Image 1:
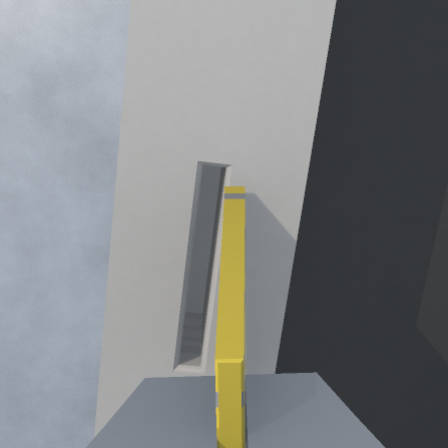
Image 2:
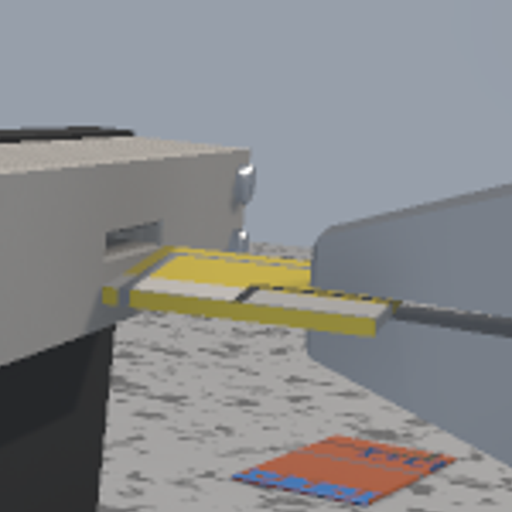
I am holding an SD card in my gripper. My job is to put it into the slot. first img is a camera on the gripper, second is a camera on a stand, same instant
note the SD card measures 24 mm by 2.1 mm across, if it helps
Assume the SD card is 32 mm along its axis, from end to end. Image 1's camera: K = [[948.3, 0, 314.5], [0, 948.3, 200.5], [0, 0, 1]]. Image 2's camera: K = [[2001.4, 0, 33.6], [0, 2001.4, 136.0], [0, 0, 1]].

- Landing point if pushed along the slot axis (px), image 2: (129, 272)
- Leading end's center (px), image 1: (236, 286)
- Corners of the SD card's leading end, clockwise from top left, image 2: (101, 286), (163, 245), (163, 261), (101, 303)
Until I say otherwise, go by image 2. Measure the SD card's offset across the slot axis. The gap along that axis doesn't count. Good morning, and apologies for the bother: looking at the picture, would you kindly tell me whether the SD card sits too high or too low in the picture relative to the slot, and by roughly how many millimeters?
Too low, by 4 mm
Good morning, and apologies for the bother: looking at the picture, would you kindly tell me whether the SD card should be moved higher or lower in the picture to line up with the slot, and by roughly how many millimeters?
Higher, by 4 mm
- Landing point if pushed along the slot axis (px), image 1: (236, 284)
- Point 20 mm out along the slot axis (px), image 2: (296, 261)
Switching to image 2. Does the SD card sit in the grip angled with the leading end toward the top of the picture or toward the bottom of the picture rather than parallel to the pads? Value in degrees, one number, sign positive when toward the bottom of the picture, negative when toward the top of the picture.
1.4
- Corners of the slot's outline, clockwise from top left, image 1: (202, 166), (226, 169), (200, 369), (178, 367)
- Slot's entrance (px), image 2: (135, 240)
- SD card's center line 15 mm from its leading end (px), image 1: (234, 365)
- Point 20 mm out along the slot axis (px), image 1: (196, 374)
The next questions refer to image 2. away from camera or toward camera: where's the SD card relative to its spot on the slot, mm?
toward camera, 1 mm
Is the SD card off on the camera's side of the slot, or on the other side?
the camera's side
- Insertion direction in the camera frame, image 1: [-0.09, -0.39, 0.92]
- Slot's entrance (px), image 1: (201, 272)
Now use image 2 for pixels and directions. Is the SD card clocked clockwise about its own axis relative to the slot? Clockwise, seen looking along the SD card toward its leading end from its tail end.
No
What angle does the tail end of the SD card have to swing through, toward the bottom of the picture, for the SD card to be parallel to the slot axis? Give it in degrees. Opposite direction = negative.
1.0
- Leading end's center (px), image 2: (133, 273)
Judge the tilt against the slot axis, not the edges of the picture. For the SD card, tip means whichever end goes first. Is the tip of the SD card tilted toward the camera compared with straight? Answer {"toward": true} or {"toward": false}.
{"toward": false}
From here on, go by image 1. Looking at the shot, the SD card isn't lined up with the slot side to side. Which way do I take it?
Left
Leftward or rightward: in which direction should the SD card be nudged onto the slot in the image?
Leftward
